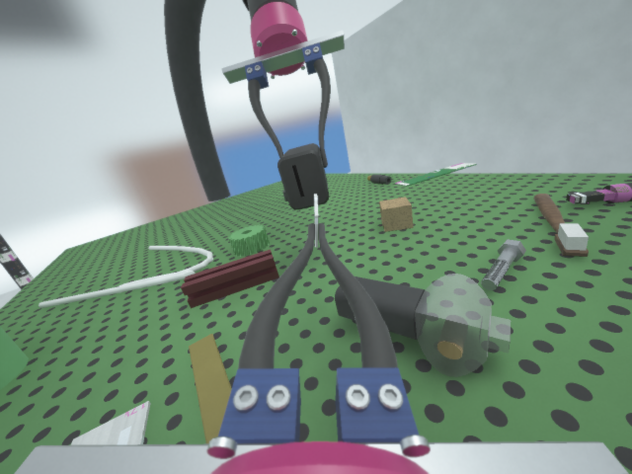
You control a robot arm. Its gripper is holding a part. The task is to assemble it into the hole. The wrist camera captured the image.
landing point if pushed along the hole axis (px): (316, 203)
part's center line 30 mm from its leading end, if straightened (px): (315, 225)
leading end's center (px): (315, 209)
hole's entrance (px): (298, 181)
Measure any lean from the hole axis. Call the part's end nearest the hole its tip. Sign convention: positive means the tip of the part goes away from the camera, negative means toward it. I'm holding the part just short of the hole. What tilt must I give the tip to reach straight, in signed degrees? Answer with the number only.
7
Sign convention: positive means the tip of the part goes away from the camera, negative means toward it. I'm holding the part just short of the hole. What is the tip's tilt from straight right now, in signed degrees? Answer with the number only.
-7
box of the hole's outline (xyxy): [291, 164, 304, 197]
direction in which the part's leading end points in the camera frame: [-0.02, -0.54, 0.84]
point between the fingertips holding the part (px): (316, 225)
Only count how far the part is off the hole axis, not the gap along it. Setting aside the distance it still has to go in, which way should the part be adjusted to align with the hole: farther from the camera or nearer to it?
Nearer
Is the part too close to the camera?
No.
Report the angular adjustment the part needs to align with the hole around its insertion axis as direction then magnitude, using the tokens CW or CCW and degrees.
CCW 14
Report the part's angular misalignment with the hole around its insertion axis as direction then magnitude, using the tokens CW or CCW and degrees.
CW 14
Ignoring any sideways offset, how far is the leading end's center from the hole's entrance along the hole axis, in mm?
Can't tell exactly from nearly end-on: probably 1 to 22 mm. A look from the side would settle it.
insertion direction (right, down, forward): [0.01, -0.43, 0.90]
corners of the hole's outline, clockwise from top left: (291, 165), (295, 164), (304, 196), (300, 197)
